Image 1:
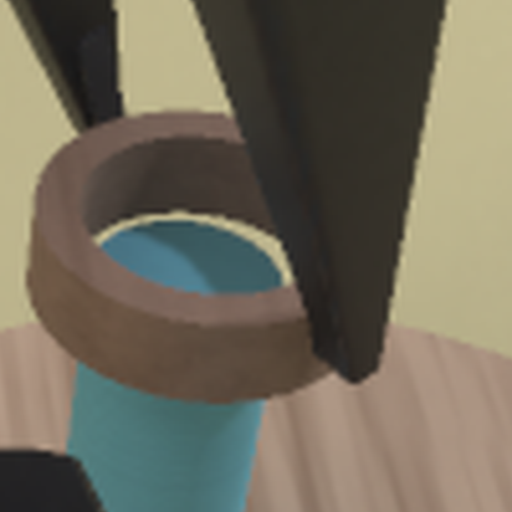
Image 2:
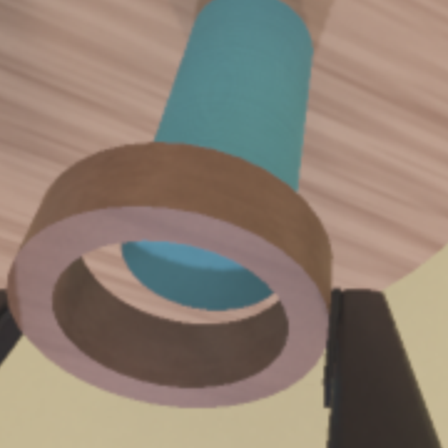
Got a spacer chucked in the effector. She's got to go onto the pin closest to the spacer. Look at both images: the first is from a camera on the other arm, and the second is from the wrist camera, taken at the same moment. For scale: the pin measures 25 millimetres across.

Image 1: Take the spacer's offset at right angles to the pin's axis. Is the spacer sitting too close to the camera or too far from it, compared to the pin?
Too close
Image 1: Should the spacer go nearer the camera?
No
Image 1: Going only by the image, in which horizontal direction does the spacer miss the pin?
Rightward
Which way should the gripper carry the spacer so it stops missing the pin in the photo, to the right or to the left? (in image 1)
It should carry it to the left.
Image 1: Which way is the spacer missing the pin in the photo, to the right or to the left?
It's missing it to the right.
